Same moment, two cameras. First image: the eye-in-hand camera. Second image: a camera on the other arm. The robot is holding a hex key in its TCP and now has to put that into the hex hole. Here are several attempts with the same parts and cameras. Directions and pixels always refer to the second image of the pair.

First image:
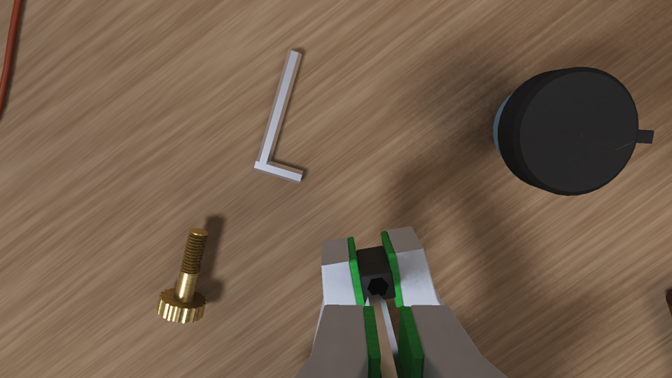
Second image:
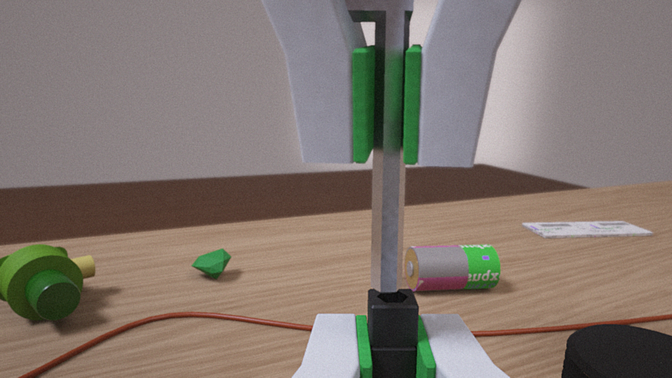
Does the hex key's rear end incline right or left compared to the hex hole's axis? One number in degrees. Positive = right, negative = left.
0

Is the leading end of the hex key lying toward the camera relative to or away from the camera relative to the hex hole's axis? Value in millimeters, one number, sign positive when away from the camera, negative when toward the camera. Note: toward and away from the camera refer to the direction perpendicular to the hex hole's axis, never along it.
-3.2

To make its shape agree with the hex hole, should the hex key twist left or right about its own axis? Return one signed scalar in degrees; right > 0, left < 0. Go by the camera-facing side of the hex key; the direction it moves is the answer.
-3

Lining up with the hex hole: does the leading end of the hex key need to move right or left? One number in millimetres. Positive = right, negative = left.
1.2

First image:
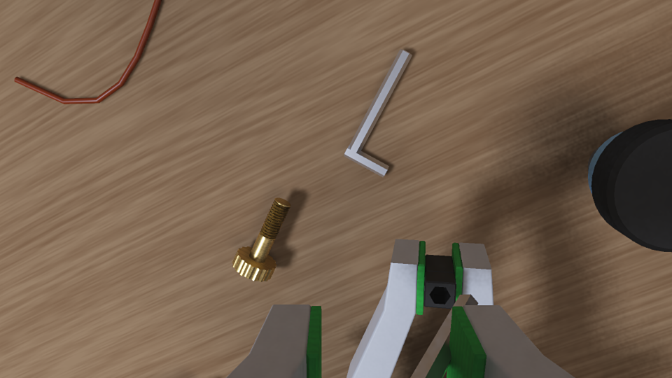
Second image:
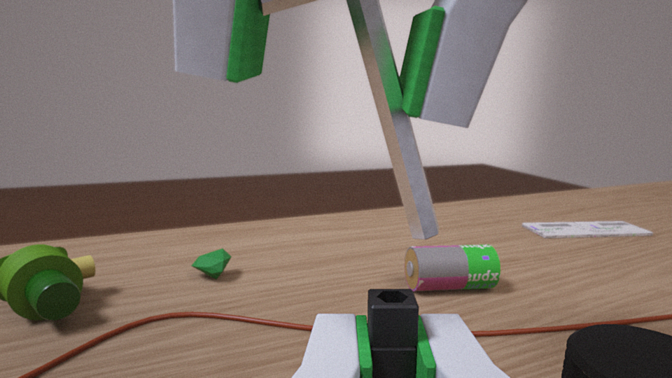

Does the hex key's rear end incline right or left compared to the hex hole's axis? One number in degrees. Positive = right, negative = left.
-16

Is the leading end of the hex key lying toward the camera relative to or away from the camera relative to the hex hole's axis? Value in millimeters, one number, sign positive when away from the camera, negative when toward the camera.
4.4

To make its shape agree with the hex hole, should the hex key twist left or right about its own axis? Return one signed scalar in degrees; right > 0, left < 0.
-15

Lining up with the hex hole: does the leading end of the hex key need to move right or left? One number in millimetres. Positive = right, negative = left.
-5.9

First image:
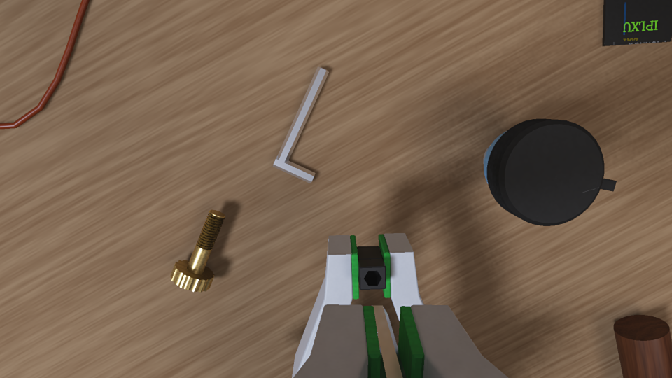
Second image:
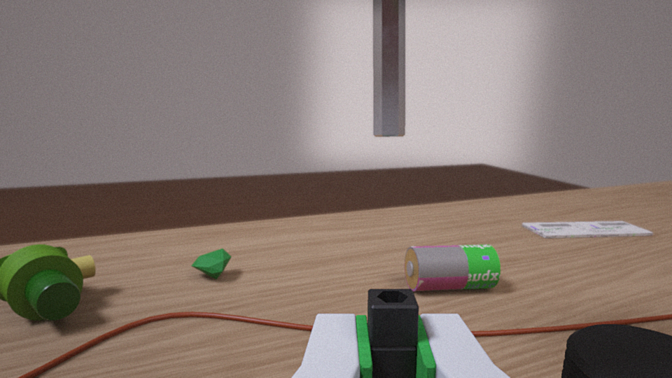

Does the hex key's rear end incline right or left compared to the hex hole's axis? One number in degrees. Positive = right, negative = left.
-1

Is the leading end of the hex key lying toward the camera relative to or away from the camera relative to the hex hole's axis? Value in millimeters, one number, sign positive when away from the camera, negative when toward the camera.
1.0

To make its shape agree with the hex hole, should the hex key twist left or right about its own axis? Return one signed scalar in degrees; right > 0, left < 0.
2

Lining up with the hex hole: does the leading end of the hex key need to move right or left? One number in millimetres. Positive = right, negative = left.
1.3

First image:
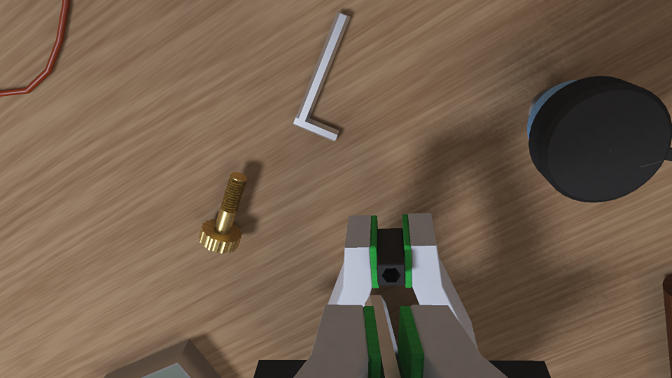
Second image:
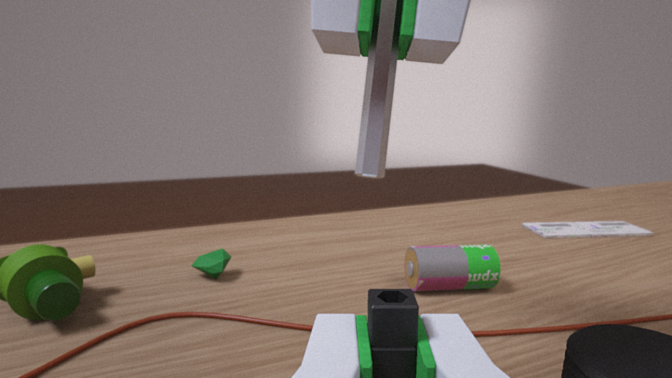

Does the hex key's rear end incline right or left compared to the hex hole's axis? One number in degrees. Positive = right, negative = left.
5

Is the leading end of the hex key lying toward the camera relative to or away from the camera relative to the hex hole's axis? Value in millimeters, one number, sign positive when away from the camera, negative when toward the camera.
5.5

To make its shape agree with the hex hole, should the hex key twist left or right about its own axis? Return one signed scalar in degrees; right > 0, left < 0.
5

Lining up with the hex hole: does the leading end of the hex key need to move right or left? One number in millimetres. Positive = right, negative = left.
4.8

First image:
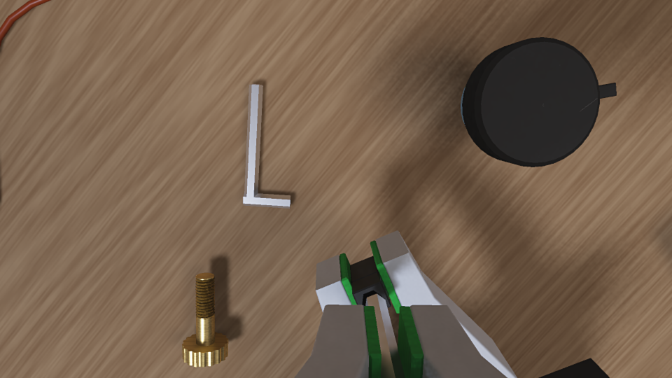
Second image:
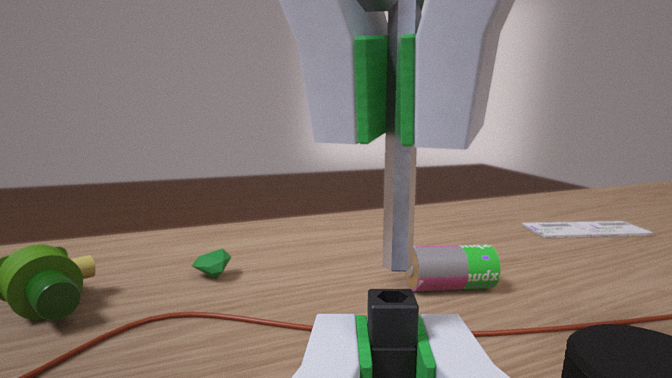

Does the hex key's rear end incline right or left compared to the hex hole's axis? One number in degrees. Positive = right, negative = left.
0

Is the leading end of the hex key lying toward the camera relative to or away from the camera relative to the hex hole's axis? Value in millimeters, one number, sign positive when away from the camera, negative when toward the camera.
1.3

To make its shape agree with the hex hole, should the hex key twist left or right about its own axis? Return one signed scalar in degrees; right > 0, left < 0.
1

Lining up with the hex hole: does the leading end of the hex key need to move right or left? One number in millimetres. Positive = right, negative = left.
-0.8

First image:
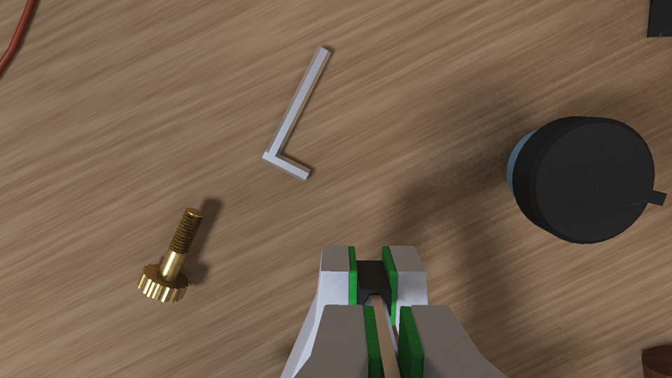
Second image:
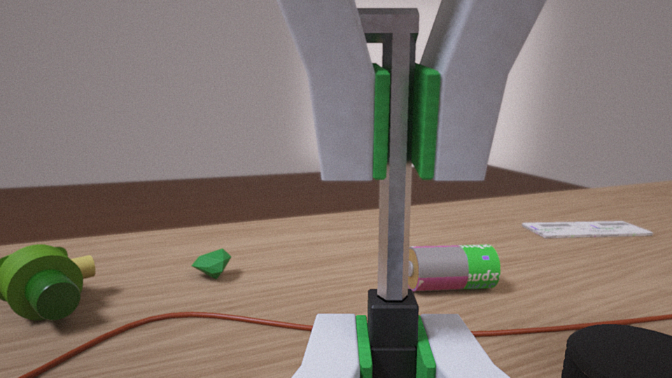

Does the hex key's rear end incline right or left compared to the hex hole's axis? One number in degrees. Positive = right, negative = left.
0

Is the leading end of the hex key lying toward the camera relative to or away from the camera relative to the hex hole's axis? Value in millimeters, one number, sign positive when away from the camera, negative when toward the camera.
0.0

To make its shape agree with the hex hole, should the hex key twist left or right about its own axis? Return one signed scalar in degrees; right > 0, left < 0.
0

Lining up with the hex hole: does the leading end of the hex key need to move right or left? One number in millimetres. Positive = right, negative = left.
0.0
